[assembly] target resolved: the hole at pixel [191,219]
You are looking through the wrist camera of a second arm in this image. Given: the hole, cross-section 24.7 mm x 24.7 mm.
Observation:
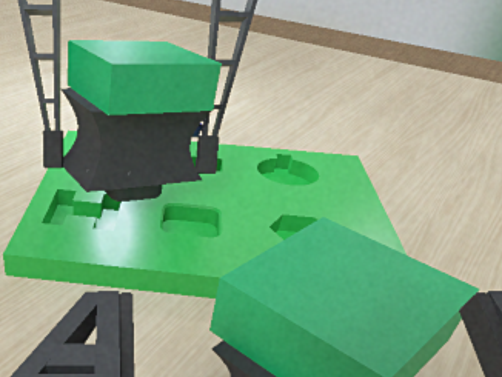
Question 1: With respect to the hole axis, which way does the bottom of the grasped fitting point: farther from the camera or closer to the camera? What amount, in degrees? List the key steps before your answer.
Bottom at x=128, y=189
50 mm back along its center line: x=140, y=67
If it were straight, that would be at x=134, y=70
The difference has a component of 3.7 px farther from the camera
At about 0.81 px/mm, that's 3.7 / 0.81 = 4.6 mm
Its top leans asin(4.6 / 50) = 5° that way, so its bottom points closer to the camera
Final answer: 5 deg closer
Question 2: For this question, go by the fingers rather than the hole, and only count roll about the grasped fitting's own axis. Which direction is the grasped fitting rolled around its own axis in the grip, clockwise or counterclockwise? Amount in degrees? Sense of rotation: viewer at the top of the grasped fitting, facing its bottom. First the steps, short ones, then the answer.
Across its bottom, its midline runs from x=104, y=192 to x=150, y=187
Square in the fingers, that would run from x=102, y=187 to x=153, y=191
So it's rolled about 26° counterclockwise
Final answer: 26 deg counterclockwise
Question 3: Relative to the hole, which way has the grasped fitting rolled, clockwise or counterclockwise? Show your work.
Across its bottom, its midline runs from x=104, y=192 to x=150, y=187
Matched to the hole, that would run from x=102, y=186 to x=153, y=193
So it's rolled about 32° counterclockwise
Final answer: counterclockwise
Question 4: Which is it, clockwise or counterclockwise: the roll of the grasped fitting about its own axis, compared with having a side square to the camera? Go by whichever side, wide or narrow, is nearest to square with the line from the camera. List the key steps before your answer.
Across its bottom, its midline runs from x=104, y=192 to x=150, y=187
Square to the camera, that would run from x=102, y=186 to x=153, y=192
So it's rolled about 28° counterclockwise
Final answer: counterclockwise
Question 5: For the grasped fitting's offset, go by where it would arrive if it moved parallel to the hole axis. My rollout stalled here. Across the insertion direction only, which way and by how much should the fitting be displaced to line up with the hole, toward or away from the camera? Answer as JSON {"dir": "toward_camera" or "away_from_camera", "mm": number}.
{"dir": "toward_camera", "mm": 8.1}
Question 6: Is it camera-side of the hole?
No.
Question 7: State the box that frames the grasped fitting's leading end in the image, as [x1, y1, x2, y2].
[94, 177, 162, 202]
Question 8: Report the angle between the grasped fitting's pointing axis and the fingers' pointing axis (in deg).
16
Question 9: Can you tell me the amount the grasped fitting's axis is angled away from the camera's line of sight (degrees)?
68
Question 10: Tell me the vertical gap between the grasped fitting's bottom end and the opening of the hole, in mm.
7.5
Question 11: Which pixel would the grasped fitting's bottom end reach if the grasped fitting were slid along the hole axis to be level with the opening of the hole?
x=127, y=204
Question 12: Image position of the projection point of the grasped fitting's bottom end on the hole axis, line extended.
x=193, y=204
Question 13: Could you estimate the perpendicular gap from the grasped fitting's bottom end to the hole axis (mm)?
30.0
